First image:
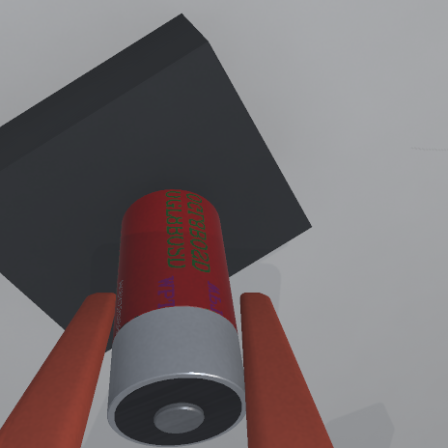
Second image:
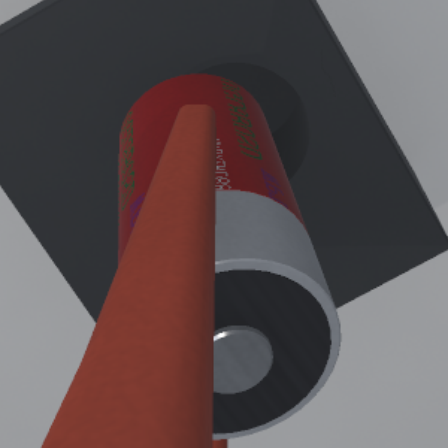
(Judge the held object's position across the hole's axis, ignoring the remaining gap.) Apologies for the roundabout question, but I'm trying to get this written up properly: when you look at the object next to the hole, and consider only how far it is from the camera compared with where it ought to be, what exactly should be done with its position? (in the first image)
Move it farther from the camera

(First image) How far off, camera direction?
7 mm too close to the camera.

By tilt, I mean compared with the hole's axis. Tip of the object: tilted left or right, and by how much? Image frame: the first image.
Right by 9°

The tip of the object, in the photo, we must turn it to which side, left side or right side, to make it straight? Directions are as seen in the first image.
left

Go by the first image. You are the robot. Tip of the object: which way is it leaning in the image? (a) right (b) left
a

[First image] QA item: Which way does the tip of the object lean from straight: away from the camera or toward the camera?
The tip leans 7° toward the camera.

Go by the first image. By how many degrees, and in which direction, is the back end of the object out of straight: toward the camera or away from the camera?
7°, away from the camera

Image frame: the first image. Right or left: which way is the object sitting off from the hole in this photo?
right

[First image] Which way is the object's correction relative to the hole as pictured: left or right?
Left
